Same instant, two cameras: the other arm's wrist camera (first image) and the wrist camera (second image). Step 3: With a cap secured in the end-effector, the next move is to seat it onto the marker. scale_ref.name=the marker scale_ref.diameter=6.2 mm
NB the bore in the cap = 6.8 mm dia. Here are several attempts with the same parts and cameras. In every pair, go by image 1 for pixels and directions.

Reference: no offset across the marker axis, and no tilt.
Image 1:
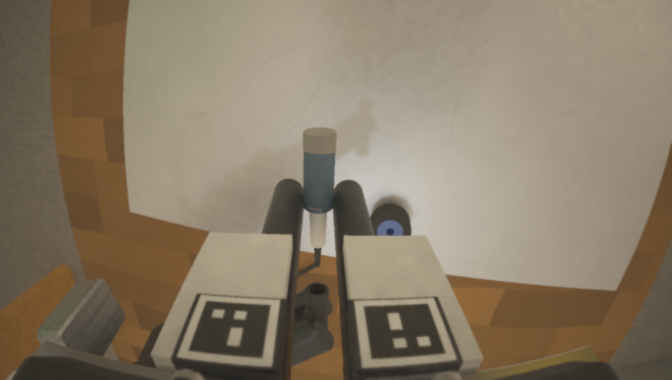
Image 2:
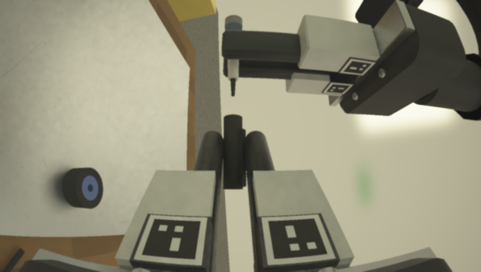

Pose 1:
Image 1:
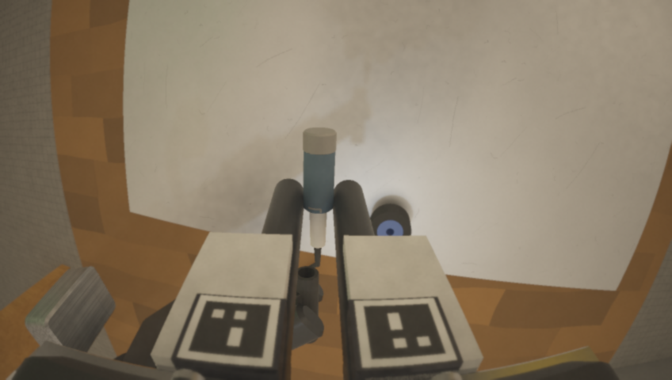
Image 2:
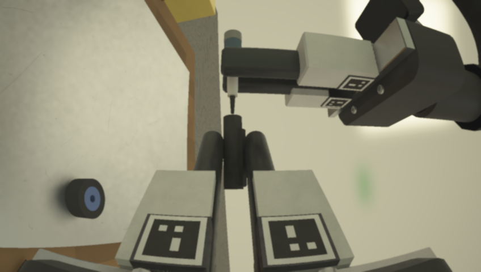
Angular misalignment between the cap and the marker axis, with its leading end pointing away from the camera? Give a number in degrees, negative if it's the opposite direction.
+1

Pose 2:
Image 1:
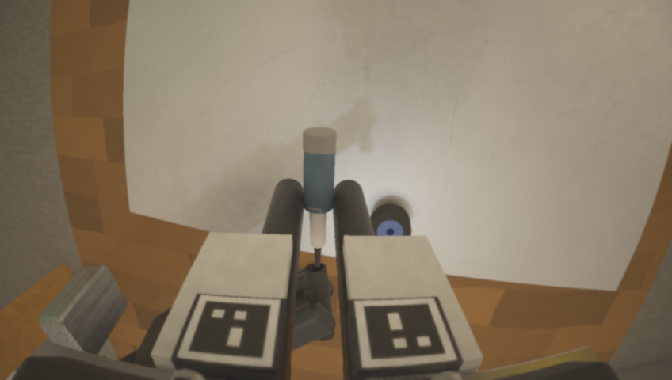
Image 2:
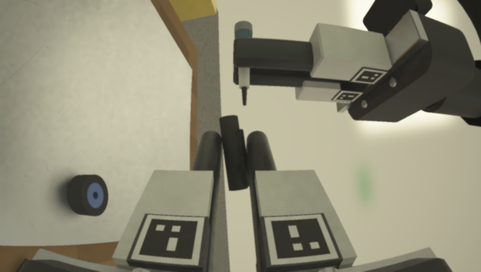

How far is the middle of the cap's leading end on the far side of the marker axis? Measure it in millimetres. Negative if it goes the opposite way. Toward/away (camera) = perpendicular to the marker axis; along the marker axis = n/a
+8

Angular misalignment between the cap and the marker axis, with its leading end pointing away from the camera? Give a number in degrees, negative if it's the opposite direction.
+8

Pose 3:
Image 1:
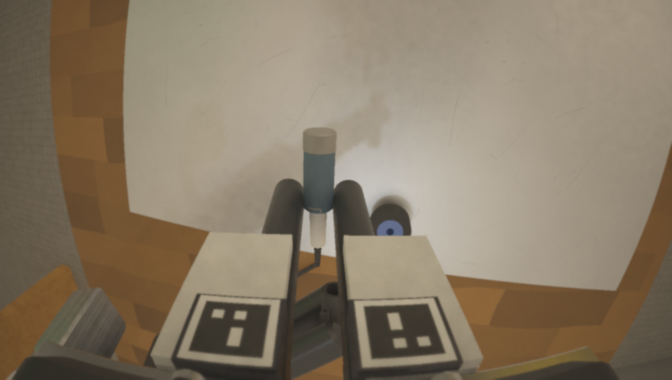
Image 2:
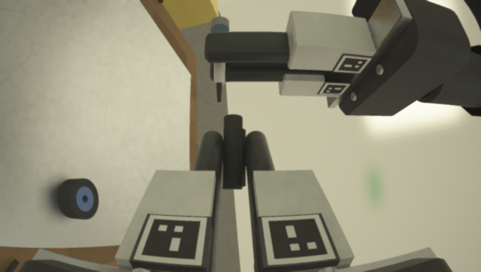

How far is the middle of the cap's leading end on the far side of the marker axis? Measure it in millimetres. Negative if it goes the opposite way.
-6

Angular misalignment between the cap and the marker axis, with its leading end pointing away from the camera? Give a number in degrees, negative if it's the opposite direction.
-2
